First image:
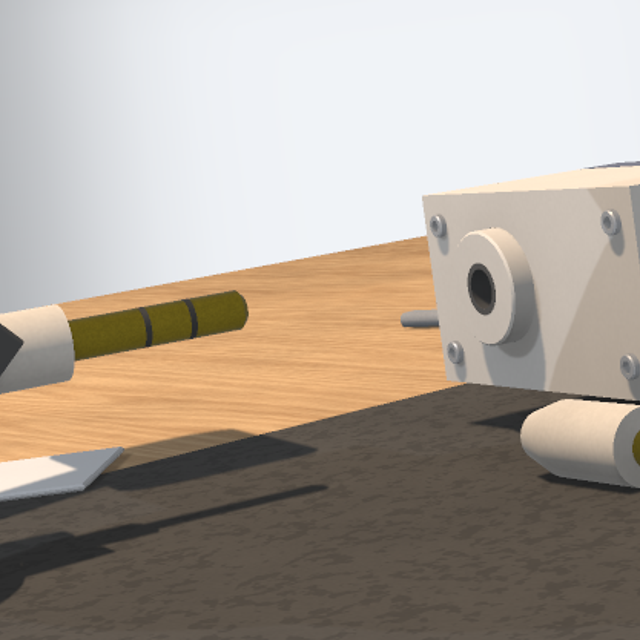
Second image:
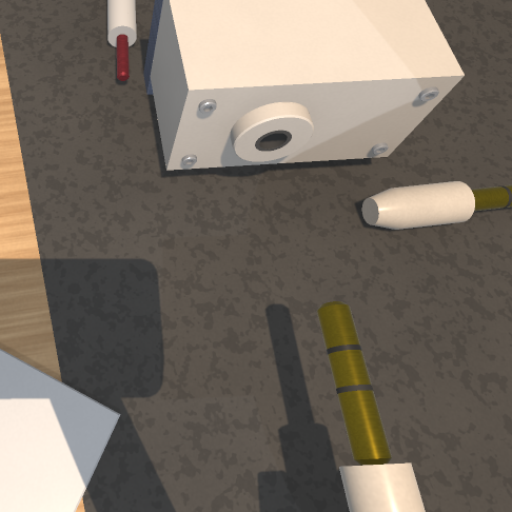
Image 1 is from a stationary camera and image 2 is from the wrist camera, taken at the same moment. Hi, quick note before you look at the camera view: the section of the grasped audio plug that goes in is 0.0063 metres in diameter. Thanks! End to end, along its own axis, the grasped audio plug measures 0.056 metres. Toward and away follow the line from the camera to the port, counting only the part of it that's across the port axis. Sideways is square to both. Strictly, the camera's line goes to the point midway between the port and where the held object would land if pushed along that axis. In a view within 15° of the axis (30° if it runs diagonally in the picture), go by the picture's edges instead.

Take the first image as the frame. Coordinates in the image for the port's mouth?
[481, 289]

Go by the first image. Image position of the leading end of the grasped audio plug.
[242, 308]

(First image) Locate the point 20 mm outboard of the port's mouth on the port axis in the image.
[378, 309]

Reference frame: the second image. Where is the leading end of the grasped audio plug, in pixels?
[331, 304]

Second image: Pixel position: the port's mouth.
[273, 141]

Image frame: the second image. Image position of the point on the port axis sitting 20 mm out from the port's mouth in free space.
[293, 210]

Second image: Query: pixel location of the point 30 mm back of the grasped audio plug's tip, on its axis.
[374, 464]

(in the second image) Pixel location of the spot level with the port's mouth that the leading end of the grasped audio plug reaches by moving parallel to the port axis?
[279, 130]

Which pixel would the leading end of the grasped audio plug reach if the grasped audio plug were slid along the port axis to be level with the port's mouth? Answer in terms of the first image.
[478, 264]

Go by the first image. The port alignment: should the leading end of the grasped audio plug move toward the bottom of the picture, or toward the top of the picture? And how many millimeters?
Down, 4.2 mm

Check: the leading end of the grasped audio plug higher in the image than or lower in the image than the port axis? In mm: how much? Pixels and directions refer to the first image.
Higher, 4.2 mm

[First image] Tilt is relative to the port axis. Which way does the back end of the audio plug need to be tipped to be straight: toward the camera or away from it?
The back end needs to be tipped toward the camera.
